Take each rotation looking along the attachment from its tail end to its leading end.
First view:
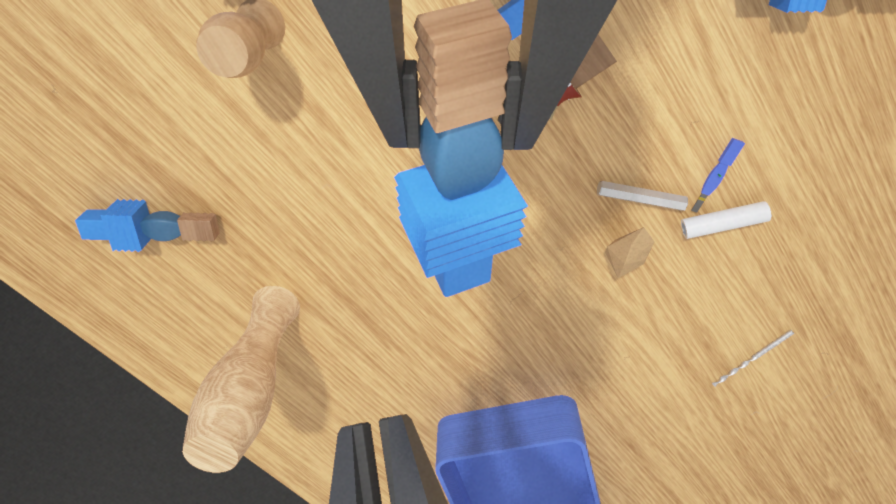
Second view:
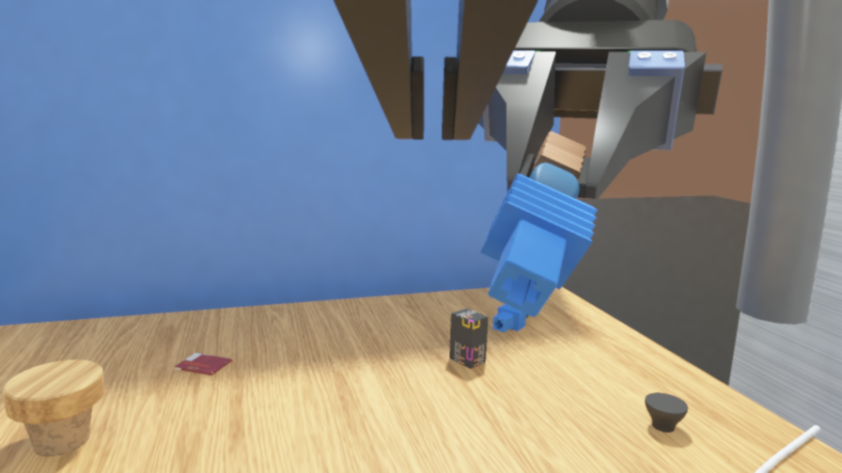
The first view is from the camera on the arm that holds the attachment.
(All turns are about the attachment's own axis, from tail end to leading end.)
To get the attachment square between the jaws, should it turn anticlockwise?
no
